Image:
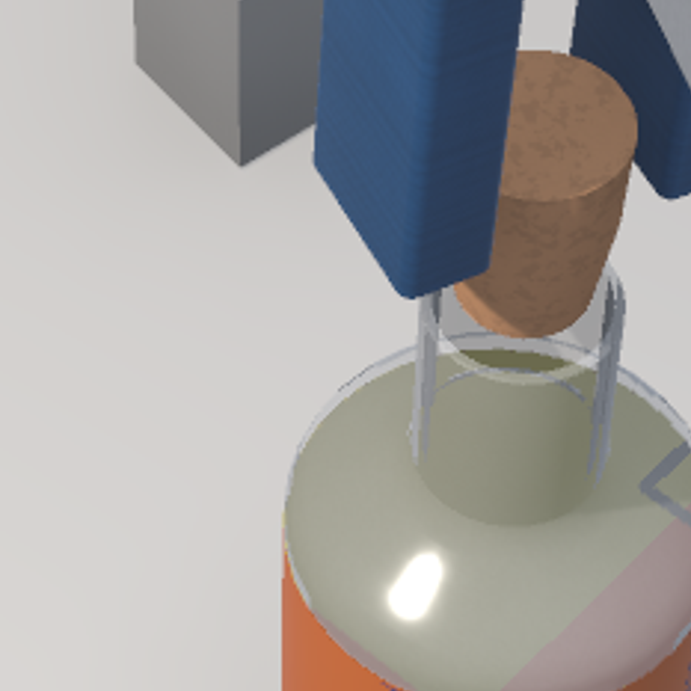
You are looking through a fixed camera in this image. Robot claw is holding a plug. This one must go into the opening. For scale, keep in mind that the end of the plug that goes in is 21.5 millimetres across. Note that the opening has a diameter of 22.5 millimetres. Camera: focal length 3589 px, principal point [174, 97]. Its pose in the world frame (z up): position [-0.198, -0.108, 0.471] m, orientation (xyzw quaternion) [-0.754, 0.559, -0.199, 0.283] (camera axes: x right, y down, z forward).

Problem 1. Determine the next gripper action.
It's lined up and straight, so slide it straight in.
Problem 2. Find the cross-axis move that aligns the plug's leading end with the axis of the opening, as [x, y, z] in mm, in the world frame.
[-0.2, -0.1, 0.0]
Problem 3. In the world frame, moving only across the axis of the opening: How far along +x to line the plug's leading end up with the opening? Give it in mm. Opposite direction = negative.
-0.2
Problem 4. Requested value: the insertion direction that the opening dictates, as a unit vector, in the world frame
[0.00, 0.00, -1.00]
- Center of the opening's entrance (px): [522, 299]
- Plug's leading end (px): [523, 282]
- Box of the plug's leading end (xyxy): [453, 228, 593, 338]
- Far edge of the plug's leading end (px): [528, 228]
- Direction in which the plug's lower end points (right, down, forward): [0.02, 0.65, 0.76]
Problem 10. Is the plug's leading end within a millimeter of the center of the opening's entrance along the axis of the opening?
No
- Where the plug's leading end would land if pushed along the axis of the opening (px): [521, 298]
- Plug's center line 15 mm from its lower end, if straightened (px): [530, 205]
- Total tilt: 0 deg
